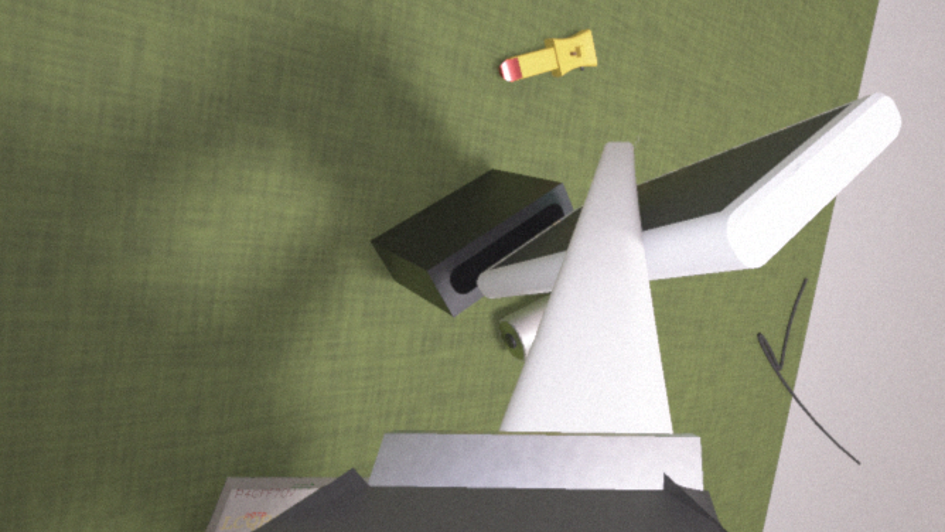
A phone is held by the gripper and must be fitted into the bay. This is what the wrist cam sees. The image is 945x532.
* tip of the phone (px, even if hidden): (537, 250)
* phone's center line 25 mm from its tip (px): (569, 241)
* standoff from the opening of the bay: 12.9 mm
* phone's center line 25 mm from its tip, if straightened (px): (584, 267)
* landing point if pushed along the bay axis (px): (516, 243)
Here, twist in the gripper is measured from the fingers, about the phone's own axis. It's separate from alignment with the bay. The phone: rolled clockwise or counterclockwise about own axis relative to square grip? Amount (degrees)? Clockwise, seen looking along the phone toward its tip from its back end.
0.0 degrees
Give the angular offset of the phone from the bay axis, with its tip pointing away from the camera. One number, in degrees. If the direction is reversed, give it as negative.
17.5
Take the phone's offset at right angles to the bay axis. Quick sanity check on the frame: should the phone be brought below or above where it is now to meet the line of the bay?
Below
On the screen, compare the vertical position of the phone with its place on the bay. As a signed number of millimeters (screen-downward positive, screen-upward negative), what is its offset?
-1.8 mm
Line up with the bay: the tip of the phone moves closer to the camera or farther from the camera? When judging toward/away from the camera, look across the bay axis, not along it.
closer
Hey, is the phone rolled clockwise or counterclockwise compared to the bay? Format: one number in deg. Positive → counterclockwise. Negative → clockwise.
0.0
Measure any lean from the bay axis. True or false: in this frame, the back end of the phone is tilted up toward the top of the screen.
True
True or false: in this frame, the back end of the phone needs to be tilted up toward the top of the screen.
False
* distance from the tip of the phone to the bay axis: 2.5 mm
